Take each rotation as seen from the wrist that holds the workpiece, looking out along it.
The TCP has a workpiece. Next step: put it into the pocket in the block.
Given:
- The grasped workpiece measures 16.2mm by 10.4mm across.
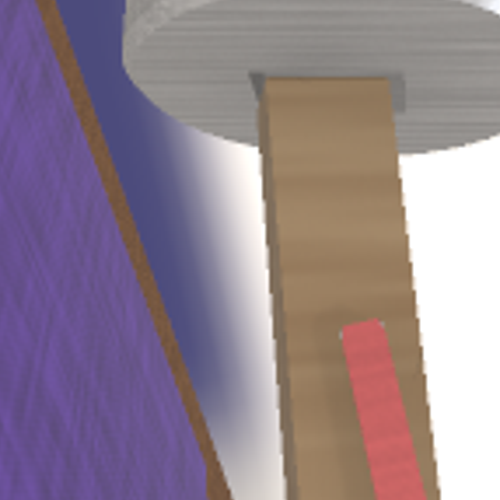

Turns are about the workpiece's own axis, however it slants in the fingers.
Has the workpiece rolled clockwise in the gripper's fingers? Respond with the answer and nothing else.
Yes
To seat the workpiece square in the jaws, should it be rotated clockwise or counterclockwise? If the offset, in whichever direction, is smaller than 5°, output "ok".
Counterclockwise
